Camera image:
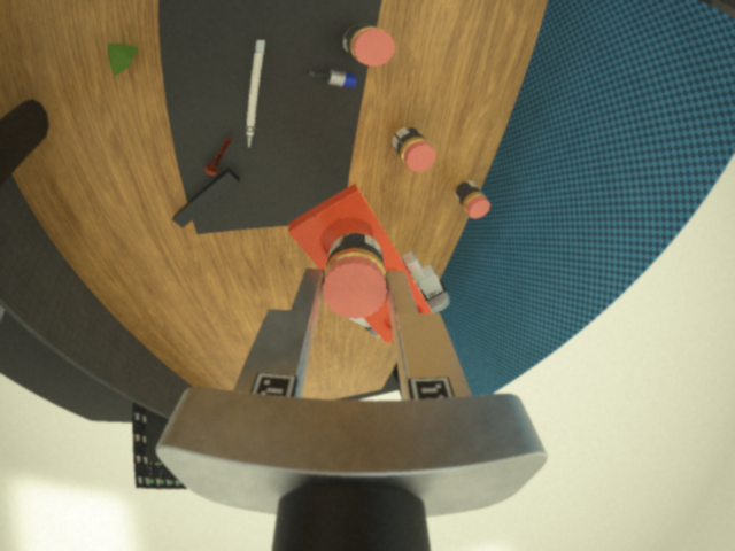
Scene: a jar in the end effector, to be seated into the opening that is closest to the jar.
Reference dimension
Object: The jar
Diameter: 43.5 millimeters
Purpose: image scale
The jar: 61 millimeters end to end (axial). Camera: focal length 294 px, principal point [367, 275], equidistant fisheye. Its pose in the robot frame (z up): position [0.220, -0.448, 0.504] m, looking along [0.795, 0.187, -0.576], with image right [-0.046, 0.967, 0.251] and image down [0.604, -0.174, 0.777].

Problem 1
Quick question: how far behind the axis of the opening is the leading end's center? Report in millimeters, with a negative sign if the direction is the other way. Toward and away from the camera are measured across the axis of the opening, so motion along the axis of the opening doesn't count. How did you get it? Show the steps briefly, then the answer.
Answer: Leading end at [355, 255], opening at [348, 241]
Gap along the axis ≈ 19.8 mm
Pushed straight in, it lands at [352, 242]
Its miss has a component of 1.6 px away from the viewer
Scale that way ≈ 0.95 px/mm
Offset = 1.6 / 0.95 = 1.7 mm
So: 1.7
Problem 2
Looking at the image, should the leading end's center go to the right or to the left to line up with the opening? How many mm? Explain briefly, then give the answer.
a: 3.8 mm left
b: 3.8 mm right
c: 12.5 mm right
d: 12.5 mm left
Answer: Leading end at [355, 255], opening at [348, 241]
Gap along the axis ≈ 19.8 mm
Pushed straight in, it lands at [352, 242]
Its miss has a component of 4.3 px to the right
Scale that way ≈ 1.14 px/mm
Offset = 4.3 / 1.14 = 3.8 mm
So: a
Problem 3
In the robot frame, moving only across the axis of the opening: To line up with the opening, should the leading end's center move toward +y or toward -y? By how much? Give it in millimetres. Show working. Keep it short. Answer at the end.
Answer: Move to the right ≈ -3.7 mm, along [-0.16, 0.99, 0.05]
Move away from the viewer ≈ -1.6 mm, along [0.96, 0.14, 0.24]
y: -3.7 × 0.99 + -1.6 × 0.14 = -3.9 mm
So: -y, 3.9 mm
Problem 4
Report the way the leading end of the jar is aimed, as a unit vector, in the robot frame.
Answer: [0.44, 0.22, -0.87]
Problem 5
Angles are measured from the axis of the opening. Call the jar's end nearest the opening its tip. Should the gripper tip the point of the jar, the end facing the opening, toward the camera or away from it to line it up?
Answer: Toward the camera
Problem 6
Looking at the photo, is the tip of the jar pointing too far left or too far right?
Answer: It's pointing too far right.
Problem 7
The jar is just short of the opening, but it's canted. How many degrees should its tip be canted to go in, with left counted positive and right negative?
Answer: +6°
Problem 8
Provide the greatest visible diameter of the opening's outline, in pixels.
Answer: 52 px
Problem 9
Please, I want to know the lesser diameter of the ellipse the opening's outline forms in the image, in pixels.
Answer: 43 px
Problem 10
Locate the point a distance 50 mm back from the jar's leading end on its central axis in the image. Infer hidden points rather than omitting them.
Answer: [354, 284]
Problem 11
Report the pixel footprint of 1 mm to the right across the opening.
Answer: 1.1
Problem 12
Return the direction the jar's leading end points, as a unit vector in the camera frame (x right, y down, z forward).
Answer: [-0.03, -0.45, 0.89]
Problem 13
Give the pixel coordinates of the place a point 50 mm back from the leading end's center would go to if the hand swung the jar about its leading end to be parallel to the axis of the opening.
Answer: [365, 296]
